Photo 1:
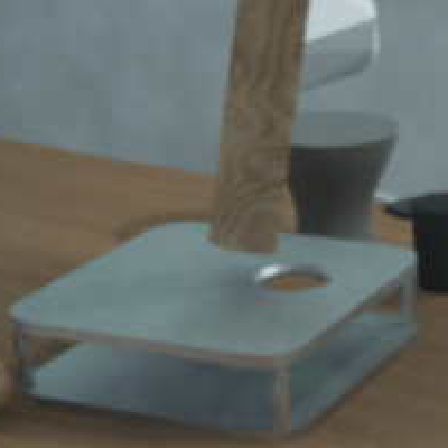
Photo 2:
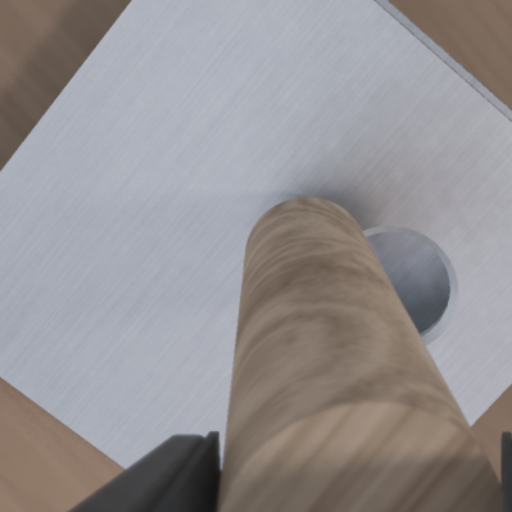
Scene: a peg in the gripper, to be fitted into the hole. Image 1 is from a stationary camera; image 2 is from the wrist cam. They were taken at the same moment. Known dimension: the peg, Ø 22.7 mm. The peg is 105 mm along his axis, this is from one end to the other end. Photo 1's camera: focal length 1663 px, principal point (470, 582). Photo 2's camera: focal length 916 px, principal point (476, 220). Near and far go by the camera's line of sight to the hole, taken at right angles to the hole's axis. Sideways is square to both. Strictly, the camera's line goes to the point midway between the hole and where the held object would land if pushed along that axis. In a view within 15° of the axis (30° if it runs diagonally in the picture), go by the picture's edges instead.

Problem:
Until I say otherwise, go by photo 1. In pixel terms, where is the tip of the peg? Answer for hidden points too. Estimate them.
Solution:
(242, 245)
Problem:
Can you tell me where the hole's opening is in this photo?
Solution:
(294, 276)
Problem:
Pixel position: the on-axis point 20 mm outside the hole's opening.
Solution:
(290, 218)
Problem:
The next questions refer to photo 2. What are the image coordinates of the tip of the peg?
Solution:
(307, 256)
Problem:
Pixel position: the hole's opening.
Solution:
(390, 291)
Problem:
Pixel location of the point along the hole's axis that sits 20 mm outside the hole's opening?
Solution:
(380, 326)
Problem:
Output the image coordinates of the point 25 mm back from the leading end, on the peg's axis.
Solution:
(313, 289)
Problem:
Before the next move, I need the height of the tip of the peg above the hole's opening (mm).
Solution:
9
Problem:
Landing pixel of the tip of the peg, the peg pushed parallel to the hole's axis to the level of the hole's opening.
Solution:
(315, 243)
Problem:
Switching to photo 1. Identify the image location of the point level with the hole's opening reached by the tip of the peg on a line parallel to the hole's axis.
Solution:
(244, 272)
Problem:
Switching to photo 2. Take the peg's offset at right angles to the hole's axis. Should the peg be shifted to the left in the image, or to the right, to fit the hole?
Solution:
It should be shifted to the right.
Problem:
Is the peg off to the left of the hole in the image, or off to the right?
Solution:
It's off to the left.
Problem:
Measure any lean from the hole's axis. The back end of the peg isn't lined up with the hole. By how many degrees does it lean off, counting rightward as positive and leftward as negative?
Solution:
+10°
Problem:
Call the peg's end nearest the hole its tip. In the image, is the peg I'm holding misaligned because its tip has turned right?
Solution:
No
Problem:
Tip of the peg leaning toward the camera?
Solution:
No
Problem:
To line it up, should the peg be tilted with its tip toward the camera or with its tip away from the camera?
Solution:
Tilt it 9° with its tip toward the camera.
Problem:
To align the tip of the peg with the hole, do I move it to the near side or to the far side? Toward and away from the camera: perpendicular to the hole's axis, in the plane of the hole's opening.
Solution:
far side
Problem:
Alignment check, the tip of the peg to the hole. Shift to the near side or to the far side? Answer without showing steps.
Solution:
far side
